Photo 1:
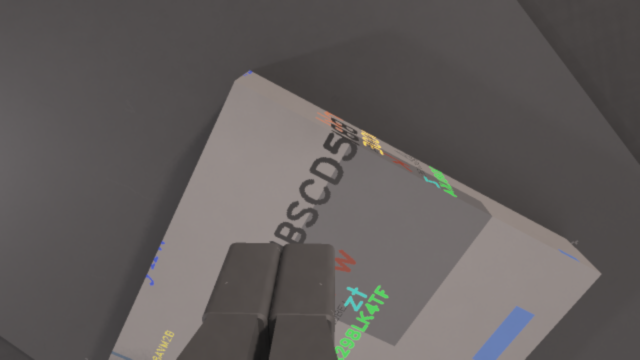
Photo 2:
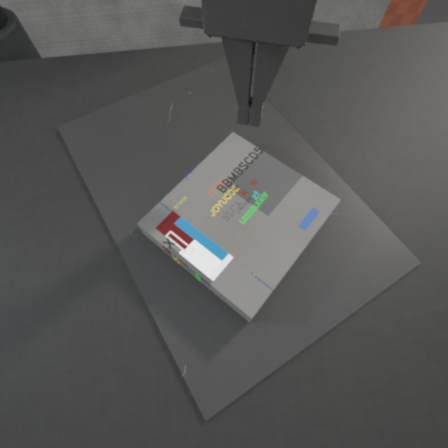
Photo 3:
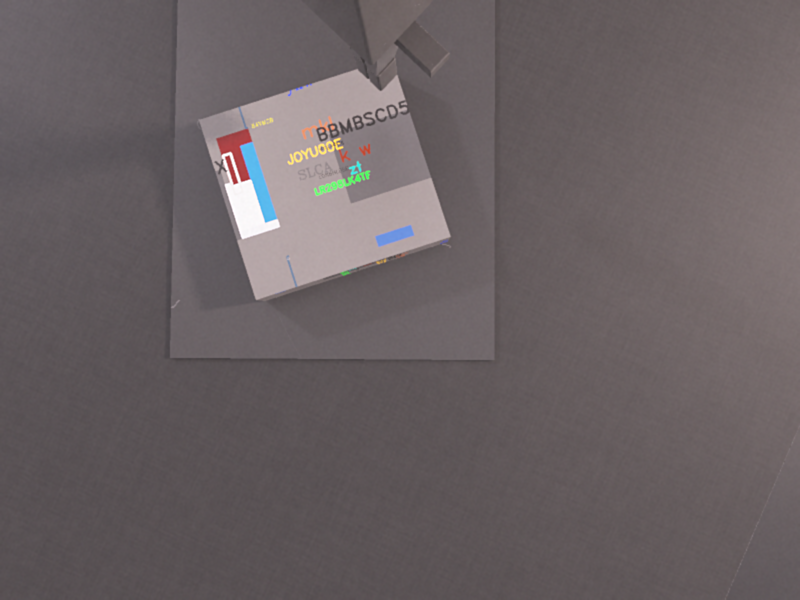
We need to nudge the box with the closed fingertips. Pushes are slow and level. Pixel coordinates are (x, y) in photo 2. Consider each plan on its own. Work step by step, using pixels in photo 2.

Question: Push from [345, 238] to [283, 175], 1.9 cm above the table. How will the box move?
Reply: Center of mass: [240, 217]
Looking along the push, its line passes 6.4 cm right of the center of mass.
Pushing on the right turns it counterclockwise.
Answer: It slides, and turns counterclockwise by about 35° (seen from above).

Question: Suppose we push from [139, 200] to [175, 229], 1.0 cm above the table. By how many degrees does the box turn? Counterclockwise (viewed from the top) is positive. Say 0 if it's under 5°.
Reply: Center of mass: [240, 217]
Looking along the push, its line passes 5.1 cm right of the center of mass.
Pushing on the right turns it counterclockwise.
Answer: 15

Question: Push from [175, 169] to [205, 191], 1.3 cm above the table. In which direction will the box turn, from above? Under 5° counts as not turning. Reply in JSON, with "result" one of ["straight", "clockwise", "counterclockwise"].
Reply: Center of mass: [240, 217]
Looking along the push, its line passes 0.1 cm left of the center of mass.
That leaves almost no lever to turn it.
Answer: {"result": "straight"}

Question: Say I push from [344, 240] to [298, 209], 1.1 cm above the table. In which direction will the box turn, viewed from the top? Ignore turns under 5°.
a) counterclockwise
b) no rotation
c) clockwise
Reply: Center of mass: [240, 217]
Looking along the push, its line passes 4.5 cm right of the center of mass.
Pushing on the right turns it counterclockwise.
Answer: a

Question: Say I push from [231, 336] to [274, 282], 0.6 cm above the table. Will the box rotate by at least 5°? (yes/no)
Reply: Center of mass: [240, 217]
Looking along the push, its line passes 6.5 cm right of the center of mass.
Pushing on the right turns it counterclockwise.
Answer: yes

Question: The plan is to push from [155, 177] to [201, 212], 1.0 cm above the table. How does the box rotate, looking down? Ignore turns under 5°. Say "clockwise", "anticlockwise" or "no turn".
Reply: Center of mass: [240, 217]
Looking along the push, its line passes 2.0 cm right of the center of mass.
Pushing on the right turns it counterclockwise.
Answer: anticlockwise
